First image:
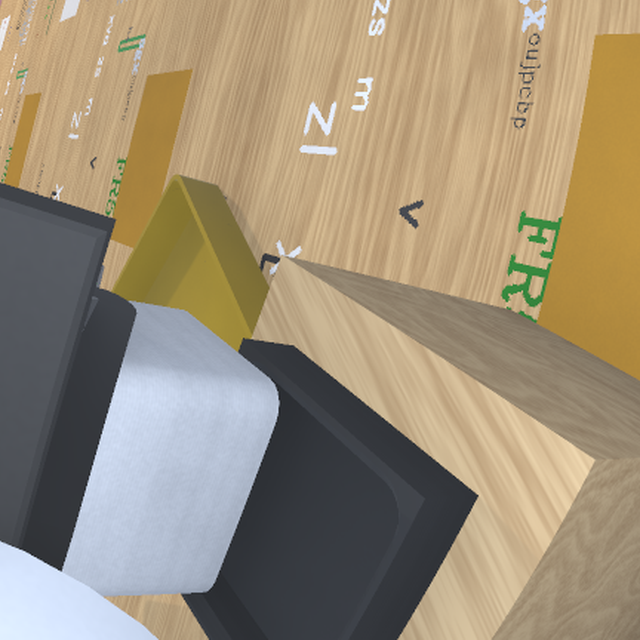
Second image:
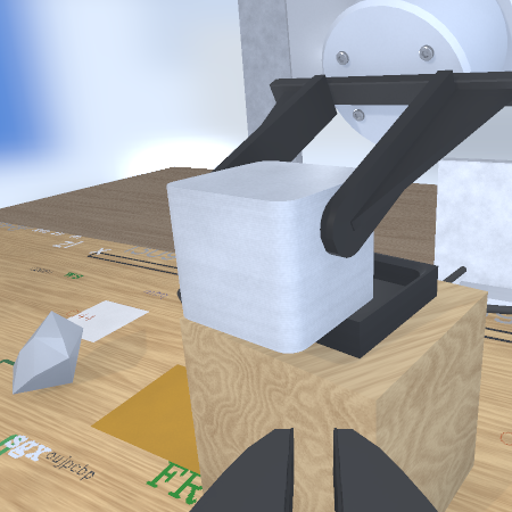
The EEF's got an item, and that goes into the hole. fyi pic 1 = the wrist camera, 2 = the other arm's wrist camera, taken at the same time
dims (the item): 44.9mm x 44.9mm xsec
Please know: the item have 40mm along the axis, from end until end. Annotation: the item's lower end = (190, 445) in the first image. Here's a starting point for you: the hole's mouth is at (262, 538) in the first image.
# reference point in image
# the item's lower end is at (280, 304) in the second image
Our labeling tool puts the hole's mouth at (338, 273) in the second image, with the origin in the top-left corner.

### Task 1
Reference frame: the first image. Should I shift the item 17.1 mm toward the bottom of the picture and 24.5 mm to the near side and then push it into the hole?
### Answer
Not yet. Turn the item 3 deg clockwise, as seen from its rear end. Then make that move, and push it straight in.
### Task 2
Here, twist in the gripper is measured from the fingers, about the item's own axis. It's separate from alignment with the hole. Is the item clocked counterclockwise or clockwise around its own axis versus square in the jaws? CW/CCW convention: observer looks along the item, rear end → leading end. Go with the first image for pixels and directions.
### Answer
counterclockwise
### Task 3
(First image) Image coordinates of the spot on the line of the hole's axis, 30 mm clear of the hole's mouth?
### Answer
(98, 540)
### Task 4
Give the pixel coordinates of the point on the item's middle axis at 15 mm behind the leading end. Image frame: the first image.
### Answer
(122, 440)
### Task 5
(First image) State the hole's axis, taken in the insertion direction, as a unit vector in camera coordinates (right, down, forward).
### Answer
[0.86, 0.17, 0.48]
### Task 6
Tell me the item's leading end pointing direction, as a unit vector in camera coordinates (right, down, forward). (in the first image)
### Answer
[0.86, 0.17, 0.48]
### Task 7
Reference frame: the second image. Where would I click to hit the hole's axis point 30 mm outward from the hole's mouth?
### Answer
(336, 190)
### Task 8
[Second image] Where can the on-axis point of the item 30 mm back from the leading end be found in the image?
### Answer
(275, 210)
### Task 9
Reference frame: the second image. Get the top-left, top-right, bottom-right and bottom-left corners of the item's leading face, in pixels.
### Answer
(175, 315), (271, 267), (379, 293), (294, 358)
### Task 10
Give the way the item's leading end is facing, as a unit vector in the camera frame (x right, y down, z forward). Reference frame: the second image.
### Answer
[0.04, 0.95, 0.32]
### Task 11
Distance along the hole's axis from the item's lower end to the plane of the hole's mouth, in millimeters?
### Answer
0.2 mm
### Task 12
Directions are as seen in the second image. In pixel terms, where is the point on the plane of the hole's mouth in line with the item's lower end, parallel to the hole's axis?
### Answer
(281, 304)
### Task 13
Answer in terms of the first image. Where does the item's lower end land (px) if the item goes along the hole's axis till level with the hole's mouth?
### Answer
(191, 445)
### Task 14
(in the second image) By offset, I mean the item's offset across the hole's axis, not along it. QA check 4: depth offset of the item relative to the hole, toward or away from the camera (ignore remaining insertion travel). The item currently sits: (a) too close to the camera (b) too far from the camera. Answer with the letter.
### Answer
a
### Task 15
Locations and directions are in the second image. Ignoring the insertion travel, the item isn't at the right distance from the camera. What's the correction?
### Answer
Move it farther from the camera.
